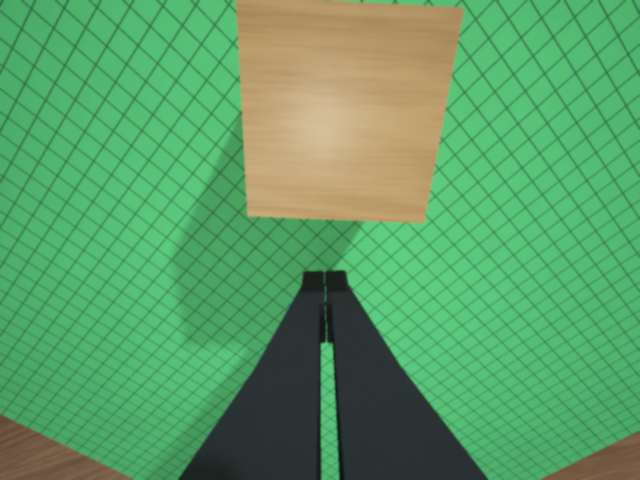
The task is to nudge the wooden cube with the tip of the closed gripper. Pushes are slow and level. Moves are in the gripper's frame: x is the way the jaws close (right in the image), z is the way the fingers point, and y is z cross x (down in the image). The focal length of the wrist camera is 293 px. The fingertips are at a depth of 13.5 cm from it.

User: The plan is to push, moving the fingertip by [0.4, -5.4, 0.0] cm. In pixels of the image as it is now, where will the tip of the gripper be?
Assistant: [332, 169]

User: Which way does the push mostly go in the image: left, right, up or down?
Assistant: up

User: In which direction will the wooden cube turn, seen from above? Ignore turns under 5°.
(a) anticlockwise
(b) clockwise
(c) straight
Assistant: c

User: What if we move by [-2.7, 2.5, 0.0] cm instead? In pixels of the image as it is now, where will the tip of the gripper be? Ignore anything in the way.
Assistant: [271, 333]

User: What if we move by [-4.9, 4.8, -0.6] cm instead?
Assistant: [230, 379]

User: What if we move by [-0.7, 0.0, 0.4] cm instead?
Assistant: [309, 285]

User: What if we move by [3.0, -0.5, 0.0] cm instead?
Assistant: [390, 277]

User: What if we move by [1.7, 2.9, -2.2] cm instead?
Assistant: [367, 373]
